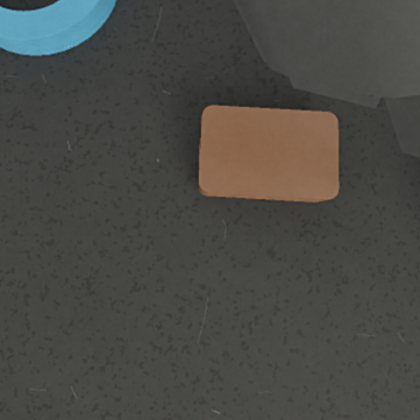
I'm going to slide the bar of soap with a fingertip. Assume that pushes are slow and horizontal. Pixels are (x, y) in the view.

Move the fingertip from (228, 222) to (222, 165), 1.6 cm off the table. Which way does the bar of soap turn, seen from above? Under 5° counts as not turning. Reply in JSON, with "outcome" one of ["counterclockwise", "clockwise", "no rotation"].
{"outcome": "clockwise"}
